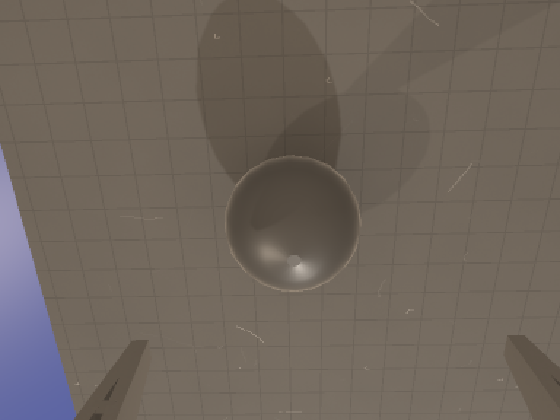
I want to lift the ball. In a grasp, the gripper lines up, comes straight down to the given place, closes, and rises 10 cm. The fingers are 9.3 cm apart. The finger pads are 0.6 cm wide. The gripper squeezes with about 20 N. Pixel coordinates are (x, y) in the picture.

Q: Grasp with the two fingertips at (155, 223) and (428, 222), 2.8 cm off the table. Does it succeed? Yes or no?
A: Yes
